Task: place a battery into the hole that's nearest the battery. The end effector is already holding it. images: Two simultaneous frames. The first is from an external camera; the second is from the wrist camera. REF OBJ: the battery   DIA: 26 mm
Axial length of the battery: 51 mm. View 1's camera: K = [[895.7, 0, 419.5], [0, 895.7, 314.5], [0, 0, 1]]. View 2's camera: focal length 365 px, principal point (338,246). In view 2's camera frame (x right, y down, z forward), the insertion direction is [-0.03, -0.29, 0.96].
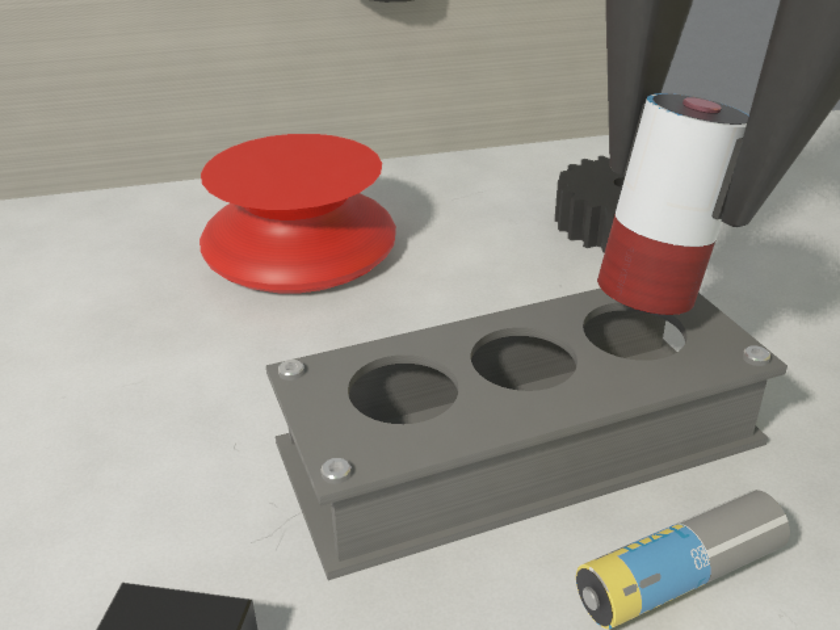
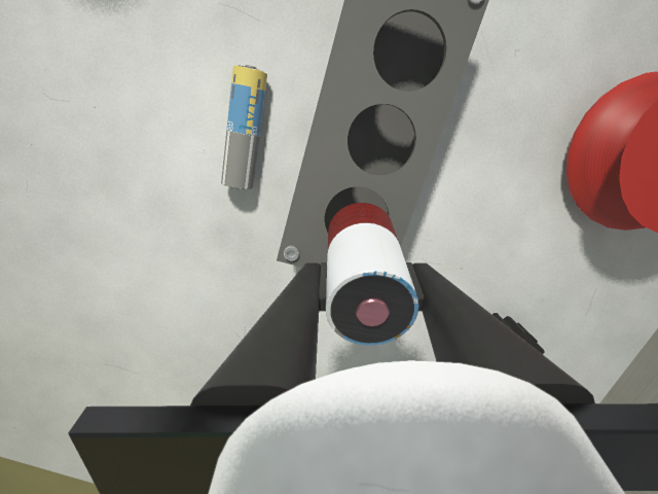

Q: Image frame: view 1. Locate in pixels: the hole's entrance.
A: (634,329)

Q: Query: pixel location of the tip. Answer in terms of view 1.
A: (645,292)

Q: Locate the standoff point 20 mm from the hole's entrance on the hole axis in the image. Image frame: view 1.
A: (643,266)

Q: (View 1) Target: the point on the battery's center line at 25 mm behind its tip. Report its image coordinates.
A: (671,204)

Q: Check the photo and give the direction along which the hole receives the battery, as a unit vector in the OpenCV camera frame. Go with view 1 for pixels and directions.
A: [0.01, 0.83, 0.56]

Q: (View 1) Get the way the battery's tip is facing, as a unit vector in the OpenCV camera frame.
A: [-0.15, 0.87, 0.47]

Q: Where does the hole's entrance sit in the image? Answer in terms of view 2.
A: (357,219)

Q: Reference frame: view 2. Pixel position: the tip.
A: (360,232)

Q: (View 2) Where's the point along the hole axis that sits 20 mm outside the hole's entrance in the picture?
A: (361,231)

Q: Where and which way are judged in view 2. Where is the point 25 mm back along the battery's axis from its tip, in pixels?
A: (365,264)

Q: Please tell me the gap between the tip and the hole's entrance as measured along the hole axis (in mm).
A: 10.6

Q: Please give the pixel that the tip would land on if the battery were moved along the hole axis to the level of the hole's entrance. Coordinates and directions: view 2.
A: (358,226)

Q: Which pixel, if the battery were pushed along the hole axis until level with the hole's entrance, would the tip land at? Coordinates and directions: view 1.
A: (640,324)

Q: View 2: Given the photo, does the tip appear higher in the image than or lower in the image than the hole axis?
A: lower

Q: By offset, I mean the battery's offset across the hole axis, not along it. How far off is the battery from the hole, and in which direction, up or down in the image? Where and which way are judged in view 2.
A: 3.2 mm down

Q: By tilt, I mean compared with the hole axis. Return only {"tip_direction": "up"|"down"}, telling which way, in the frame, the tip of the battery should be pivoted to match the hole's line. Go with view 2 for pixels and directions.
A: {"tip_direction": "down"}

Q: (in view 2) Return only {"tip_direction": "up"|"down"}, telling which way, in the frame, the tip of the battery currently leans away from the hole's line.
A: {"tip_direction": "up"}

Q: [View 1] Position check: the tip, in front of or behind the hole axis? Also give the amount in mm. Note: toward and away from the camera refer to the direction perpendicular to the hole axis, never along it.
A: 3.0 mm behind

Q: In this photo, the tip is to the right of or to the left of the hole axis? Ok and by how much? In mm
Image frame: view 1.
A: 1.3 mm right
